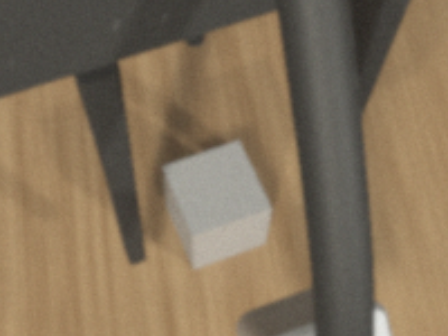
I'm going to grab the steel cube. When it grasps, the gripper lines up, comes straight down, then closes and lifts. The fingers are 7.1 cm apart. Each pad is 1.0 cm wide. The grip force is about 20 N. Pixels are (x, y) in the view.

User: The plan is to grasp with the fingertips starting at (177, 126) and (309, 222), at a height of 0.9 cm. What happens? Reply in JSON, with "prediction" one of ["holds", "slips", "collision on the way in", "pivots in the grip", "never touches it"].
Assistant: {"prediction": "slips"}
